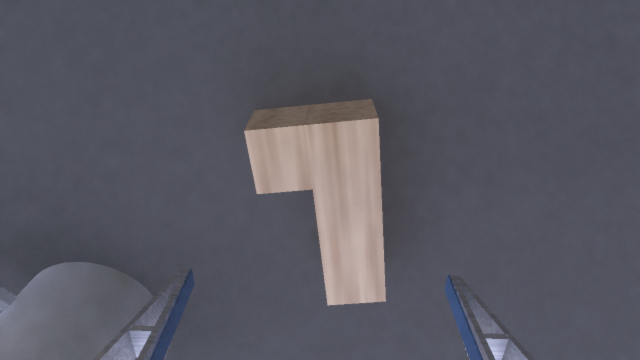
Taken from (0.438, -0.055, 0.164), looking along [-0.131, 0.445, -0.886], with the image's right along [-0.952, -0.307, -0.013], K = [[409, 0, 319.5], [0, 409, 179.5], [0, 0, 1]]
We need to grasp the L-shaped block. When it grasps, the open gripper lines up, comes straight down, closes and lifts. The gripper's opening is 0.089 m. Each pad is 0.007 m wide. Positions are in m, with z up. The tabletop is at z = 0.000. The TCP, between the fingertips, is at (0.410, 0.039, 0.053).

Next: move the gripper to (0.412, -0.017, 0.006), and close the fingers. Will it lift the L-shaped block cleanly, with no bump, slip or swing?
No
